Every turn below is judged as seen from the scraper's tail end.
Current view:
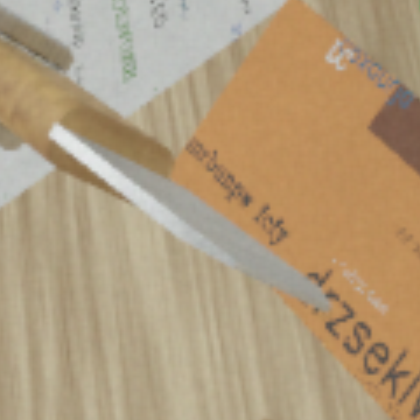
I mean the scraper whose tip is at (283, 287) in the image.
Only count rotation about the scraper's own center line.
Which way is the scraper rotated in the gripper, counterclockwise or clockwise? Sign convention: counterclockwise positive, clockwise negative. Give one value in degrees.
-3
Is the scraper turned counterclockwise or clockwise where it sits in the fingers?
clockwise
